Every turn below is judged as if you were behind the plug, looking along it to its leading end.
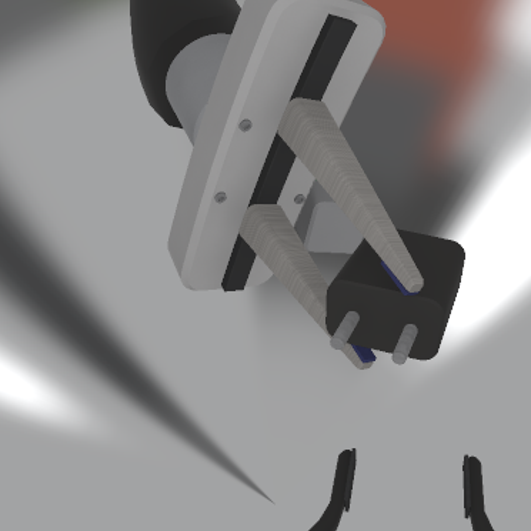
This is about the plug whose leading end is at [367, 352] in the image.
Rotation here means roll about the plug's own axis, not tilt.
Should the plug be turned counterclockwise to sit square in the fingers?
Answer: Yes
